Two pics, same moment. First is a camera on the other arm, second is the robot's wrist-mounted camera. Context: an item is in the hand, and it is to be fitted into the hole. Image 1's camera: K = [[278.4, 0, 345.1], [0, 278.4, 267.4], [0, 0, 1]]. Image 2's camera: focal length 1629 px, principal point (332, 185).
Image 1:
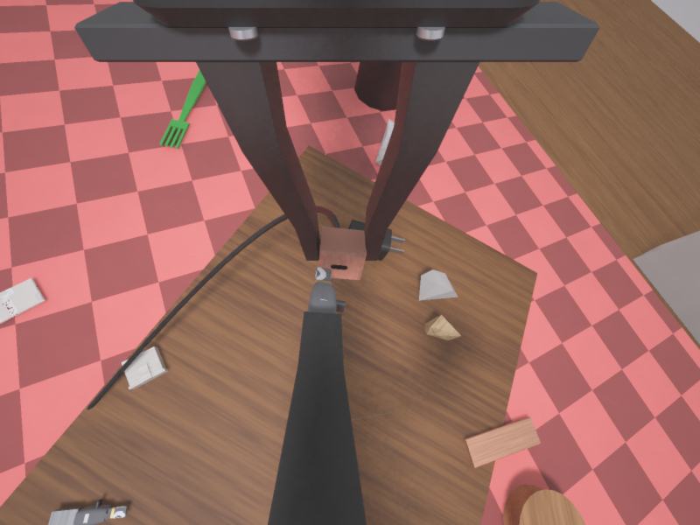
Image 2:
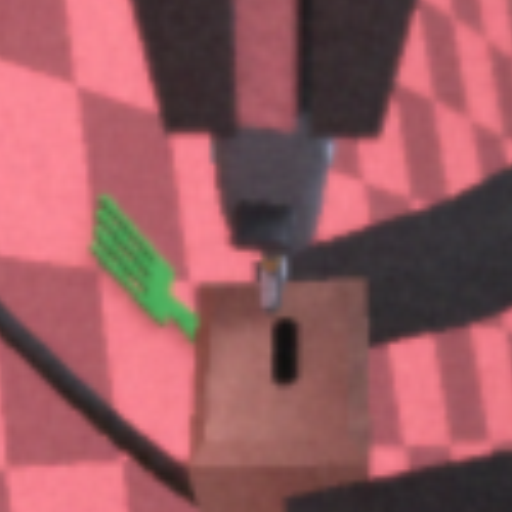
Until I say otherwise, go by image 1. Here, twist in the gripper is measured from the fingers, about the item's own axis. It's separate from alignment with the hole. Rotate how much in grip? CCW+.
+7°
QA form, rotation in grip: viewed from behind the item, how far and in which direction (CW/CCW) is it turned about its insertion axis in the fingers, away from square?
7° CW
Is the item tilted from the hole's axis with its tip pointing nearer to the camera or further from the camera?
Further
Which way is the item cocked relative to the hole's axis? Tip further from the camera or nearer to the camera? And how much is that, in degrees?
Further, 4°
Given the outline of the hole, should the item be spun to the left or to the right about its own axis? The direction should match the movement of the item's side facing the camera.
Left
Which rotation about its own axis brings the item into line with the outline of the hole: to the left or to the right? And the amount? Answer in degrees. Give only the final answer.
Left, 7°
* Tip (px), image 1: (323, 269)
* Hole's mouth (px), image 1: (339, 267)
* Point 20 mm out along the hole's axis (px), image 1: (339, 308)
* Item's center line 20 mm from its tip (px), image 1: (321, 309)
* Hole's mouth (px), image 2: (285, 351)
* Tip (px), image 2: (274, 286)
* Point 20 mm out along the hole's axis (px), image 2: (268, 215)
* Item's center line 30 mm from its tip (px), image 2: (274, 56)
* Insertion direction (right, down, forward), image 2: [0.04, 0.59, 0.81]
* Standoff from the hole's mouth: 1.0 mm
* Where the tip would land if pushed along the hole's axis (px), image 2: (274, 292)
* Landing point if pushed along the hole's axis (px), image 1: (323, 267)
